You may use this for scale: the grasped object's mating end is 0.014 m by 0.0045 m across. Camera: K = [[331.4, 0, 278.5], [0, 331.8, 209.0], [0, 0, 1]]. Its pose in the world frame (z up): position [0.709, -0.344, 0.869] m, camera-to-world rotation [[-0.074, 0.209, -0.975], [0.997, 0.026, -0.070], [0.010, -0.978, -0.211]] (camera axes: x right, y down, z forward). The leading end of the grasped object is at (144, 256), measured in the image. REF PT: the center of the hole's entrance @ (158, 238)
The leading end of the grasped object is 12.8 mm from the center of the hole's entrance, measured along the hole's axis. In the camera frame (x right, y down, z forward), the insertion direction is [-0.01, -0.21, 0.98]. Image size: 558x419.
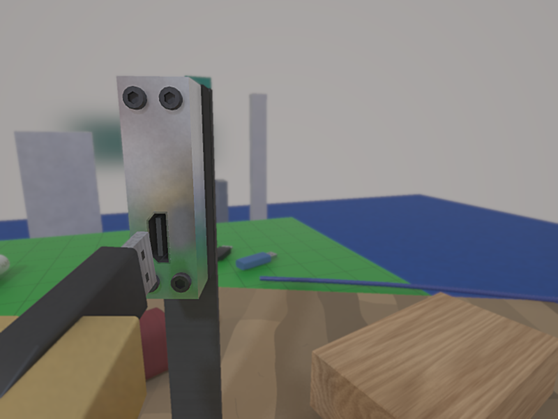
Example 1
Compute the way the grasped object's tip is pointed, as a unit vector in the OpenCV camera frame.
[0.09, -0.40, 0.91]
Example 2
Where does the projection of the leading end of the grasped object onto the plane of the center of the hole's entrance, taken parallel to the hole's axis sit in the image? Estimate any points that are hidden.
(161, 240)
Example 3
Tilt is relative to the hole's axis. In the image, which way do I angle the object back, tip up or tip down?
Tip down
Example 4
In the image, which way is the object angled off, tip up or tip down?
Tip up
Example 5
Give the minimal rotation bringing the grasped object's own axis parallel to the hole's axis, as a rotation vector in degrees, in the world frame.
[1, -11, 6]
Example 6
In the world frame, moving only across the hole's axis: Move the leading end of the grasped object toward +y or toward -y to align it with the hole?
-y
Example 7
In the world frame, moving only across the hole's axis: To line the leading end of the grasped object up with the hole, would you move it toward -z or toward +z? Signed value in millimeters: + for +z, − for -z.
1
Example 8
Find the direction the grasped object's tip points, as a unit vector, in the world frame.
[-0.98, 0.02, 0.20]
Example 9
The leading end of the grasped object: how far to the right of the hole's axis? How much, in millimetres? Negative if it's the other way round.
1
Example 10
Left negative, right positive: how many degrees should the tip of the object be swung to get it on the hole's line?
-6°
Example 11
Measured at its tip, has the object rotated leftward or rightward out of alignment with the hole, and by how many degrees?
Rightward, 6°
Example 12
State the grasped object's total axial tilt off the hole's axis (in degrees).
13°
